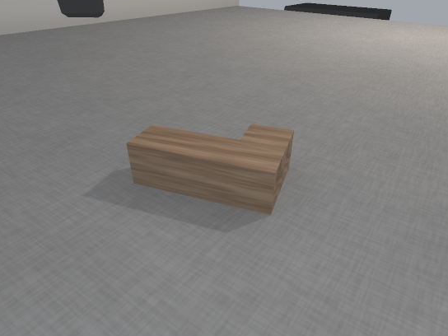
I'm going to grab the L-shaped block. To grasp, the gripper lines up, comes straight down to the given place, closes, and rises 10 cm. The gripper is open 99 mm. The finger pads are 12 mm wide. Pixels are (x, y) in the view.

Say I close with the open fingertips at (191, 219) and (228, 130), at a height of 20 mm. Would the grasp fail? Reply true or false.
false
